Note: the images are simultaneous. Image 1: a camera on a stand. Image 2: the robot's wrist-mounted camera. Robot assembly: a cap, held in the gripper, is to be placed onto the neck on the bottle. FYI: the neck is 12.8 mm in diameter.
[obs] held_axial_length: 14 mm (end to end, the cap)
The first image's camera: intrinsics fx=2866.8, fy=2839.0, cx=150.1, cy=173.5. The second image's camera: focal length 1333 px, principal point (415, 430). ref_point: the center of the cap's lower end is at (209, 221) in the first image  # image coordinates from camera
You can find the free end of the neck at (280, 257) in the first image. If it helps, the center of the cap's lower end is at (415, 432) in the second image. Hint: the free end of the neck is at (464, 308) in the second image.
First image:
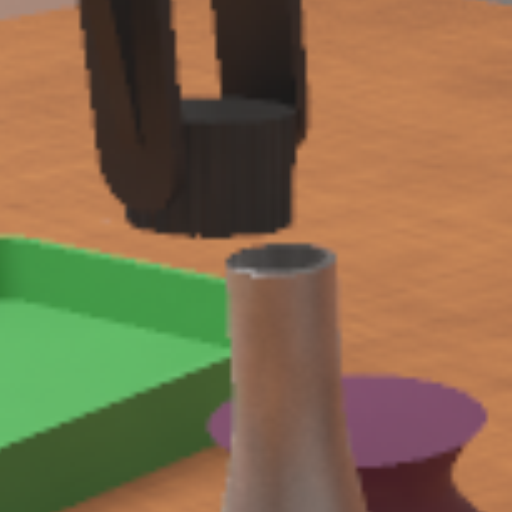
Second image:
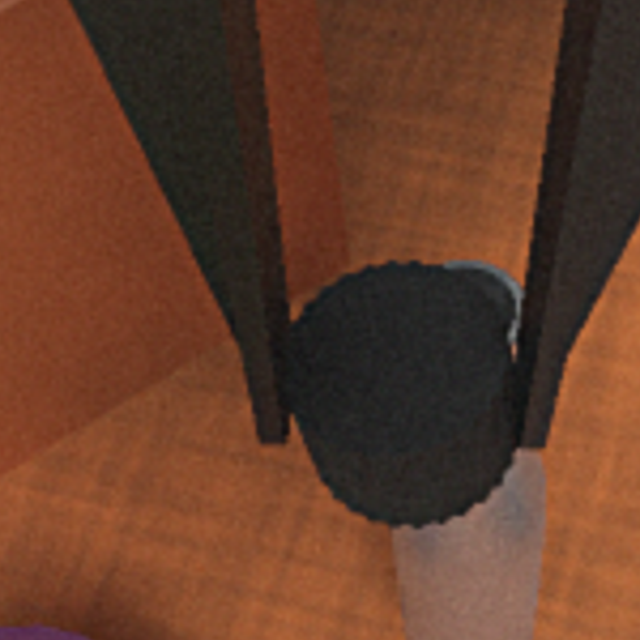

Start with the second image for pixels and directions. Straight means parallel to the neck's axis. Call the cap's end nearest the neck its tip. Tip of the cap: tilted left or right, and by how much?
Right by 6°

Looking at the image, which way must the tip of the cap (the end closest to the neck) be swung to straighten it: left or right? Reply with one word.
left

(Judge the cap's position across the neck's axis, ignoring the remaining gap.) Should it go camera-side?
No.

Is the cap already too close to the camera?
Yes
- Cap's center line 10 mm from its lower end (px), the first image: (210, 139)
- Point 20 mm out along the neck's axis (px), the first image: (272, 90)
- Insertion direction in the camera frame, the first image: [0.06, 0.97, 0.25]
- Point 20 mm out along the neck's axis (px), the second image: (463, 178)
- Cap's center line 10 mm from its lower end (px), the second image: (399, 377)
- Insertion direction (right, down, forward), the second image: [0.04, 0.49, 0.87]
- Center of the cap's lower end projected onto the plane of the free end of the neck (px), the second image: (415, 438)
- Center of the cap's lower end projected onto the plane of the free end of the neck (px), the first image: (210, 230)

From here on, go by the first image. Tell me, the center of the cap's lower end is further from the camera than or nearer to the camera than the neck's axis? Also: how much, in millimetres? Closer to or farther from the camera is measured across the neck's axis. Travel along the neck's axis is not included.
13 mm further

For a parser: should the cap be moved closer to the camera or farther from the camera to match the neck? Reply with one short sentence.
It should be moved closer to the camera.
